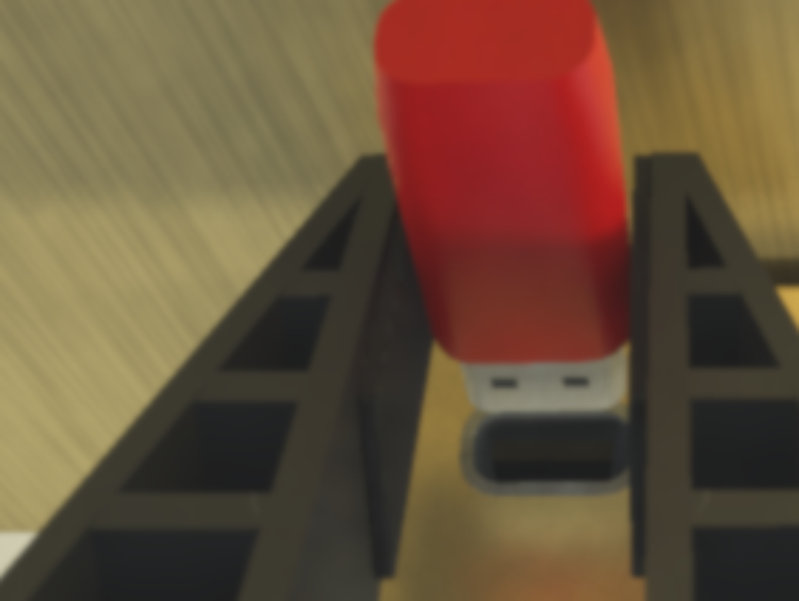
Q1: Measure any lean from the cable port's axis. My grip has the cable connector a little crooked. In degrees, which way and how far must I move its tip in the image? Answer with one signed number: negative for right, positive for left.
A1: 2°
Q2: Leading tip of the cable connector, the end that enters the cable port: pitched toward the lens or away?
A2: Toward the lens
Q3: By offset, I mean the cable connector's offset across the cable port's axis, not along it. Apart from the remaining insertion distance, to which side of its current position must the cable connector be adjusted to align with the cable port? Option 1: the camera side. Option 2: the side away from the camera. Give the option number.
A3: 1
